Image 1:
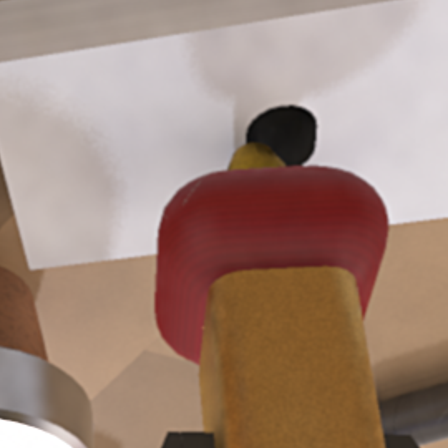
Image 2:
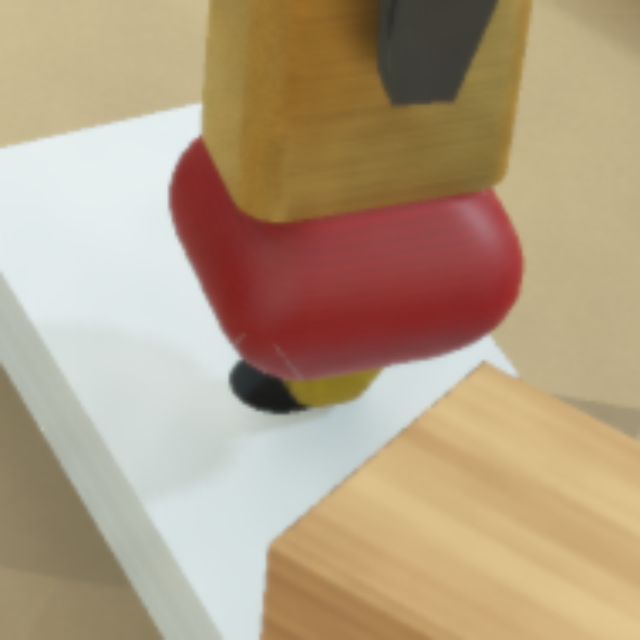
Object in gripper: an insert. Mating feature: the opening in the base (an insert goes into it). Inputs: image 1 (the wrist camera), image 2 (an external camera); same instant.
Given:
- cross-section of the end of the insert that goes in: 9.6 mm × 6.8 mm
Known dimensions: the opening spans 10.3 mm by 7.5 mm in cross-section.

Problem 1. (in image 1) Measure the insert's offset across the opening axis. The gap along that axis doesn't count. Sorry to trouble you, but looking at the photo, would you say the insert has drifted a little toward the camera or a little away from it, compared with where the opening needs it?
away
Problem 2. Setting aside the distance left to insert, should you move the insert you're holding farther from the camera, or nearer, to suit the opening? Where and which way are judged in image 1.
Nearer
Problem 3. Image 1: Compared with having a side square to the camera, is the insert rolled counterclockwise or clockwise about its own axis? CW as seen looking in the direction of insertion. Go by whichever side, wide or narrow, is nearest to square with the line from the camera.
Clockwise
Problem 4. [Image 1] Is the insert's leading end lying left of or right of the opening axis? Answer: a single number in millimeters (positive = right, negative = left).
-3.4
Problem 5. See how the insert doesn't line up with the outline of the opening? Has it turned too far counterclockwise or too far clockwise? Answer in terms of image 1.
clockwise
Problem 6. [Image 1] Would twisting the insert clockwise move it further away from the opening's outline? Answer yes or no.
Yes
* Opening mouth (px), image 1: [280, 140]
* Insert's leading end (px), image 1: [250, 162]
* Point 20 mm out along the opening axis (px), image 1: [306, 289]
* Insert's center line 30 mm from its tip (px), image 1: [280, 398]
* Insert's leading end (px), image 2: [327, 386]
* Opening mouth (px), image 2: [294, 377]
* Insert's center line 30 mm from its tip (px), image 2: [363, 59]
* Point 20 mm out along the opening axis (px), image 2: [312, 164]
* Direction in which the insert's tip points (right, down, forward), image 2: [-0.04, 0.66, 0.75]
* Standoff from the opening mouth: 1.4 mm
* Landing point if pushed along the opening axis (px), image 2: [325, 401]
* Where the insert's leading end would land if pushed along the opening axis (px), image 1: [249, 152]
